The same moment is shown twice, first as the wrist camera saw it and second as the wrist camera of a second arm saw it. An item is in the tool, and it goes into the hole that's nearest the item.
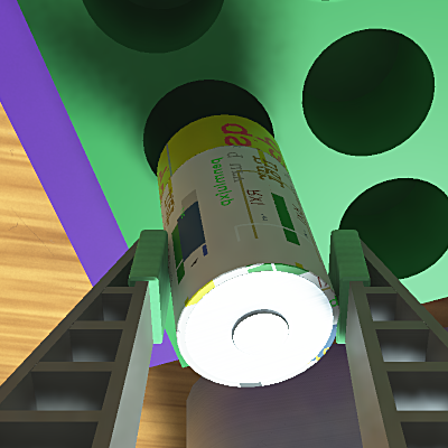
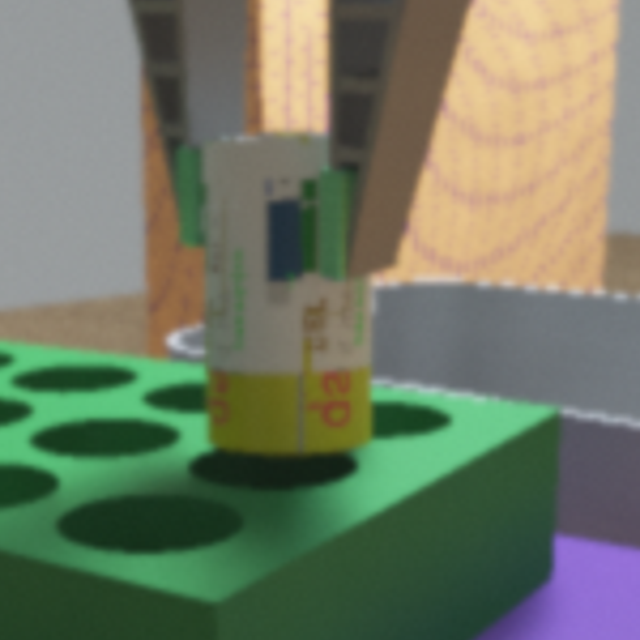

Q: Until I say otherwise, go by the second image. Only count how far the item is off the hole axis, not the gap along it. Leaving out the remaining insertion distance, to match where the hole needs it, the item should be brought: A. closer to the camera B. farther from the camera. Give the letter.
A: A
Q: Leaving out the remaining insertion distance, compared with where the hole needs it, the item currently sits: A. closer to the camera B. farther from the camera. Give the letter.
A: B
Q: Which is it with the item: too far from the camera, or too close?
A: Too far from the camera, 6.7 mm.
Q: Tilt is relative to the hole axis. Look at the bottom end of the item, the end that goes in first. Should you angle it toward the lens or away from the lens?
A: away
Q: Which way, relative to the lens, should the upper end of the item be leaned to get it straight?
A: Toward the lens
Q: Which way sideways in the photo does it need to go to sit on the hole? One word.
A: left
